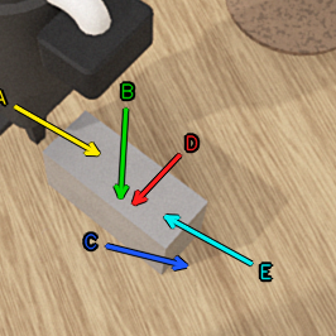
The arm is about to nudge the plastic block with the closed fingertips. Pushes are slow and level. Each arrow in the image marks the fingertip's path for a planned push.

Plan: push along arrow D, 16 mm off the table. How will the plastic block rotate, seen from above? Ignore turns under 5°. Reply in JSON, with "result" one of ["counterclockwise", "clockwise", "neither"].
{"result": "clockwise"}
